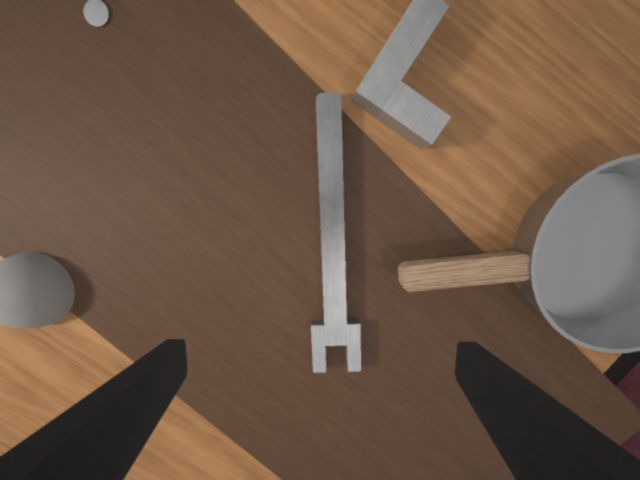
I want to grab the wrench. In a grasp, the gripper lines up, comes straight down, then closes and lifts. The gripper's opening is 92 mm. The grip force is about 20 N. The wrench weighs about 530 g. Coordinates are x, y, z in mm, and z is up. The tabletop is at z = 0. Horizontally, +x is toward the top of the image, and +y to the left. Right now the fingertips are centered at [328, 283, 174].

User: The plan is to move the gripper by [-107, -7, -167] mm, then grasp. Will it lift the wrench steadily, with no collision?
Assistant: No.

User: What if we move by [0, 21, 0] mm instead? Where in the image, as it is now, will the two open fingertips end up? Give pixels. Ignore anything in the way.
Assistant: [125, 356] and [393, 358]

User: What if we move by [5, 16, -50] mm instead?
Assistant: [199, 292] and [381, 293]

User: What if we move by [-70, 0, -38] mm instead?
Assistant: [230, 442] and [412, 443]

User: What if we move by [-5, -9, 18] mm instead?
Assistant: [189, 407] and [512, 410]

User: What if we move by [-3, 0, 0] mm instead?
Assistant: [187, 365] and [455, 367]

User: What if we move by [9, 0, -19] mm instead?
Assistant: [206, 308] and [436, 310]
